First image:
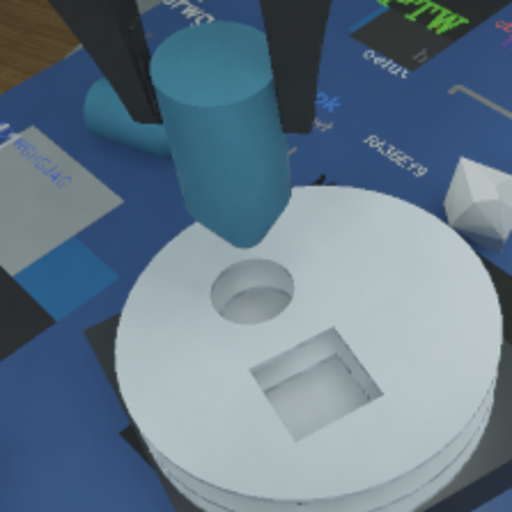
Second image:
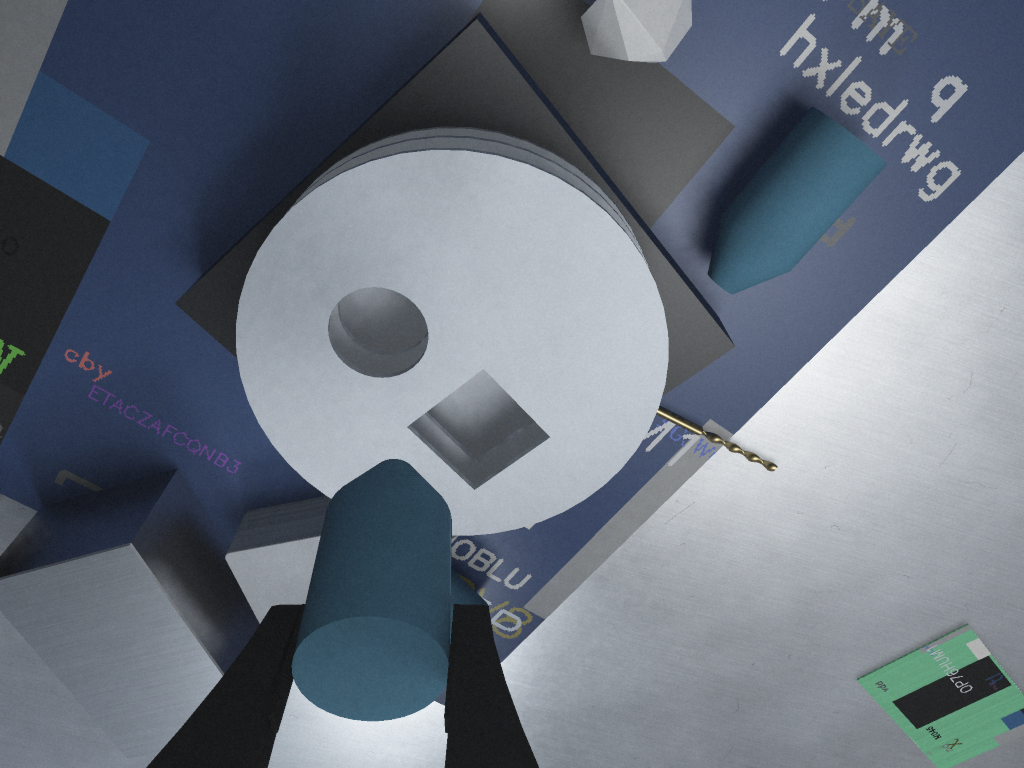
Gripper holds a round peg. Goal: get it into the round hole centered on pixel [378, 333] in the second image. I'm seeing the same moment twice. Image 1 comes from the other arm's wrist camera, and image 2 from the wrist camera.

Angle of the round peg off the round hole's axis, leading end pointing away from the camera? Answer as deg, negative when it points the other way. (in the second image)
-1
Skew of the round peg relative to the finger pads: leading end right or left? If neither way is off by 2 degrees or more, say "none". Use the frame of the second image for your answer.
Left
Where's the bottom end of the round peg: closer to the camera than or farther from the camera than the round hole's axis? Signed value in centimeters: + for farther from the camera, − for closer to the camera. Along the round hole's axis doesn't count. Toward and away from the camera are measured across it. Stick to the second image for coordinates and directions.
1.25
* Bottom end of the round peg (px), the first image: (245, 233)
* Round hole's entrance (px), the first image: (252, 290)
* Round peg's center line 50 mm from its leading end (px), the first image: (218, 85)
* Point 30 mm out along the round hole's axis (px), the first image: (236, 227)
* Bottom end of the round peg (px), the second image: (394, 476)
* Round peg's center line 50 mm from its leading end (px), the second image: (374, 643)
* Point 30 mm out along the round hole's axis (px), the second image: (360, 386)
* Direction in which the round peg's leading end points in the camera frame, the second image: [-0.05, -0.51, 0.86]
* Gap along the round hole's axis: 4.54 cm
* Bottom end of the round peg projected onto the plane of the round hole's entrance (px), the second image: (415, 384)
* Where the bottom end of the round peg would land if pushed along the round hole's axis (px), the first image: (269, 332)
